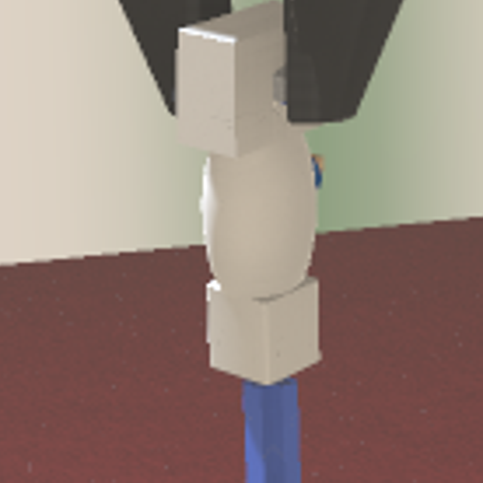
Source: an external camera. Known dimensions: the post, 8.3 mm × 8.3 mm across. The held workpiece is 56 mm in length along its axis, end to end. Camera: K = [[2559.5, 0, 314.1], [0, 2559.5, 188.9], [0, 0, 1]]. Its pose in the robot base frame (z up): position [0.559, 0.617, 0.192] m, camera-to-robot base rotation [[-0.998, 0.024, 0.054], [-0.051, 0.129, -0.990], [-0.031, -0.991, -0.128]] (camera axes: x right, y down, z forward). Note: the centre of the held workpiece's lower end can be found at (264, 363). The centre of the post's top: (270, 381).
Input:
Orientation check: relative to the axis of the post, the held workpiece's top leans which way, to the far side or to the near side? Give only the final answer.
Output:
near side
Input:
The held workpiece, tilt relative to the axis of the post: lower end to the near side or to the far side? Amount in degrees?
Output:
far side, 12°
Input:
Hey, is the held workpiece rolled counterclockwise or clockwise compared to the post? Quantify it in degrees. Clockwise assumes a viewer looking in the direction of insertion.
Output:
0°
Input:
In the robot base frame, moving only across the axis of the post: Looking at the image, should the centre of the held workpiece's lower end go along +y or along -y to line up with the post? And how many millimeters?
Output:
Unclear from this view: probably between 4 mm -y and 7 mm +y. A closer look or another angle would help.
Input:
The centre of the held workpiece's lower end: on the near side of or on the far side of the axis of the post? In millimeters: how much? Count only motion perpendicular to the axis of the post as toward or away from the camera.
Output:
Can't tell exactly from this view: probably between 8 mm to the near side and 4 mm to the far side. A closer look or another angle would help.
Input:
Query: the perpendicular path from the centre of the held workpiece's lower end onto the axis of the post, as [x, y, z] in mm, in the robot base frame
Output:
[-0.7, -0.5, 0.0]
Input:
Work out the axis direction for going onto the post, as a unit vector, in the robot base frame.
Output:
[0.00, 0.00, -1.00]
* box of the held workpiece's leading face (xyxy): [207, 341, 322, 387]
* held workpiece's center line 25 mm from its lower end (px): (260, 215)
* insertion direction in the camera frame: [0.03, 0.99, 0.13]
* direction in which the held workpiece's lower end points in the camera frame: [0.02, 0.94, 0.34]
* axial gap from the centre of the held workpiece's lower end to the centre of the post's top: 3 mm
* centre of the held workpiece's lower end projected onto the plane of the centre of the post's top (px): (265, 382)
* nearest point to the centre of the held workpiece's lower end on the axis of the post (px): (269, 363)
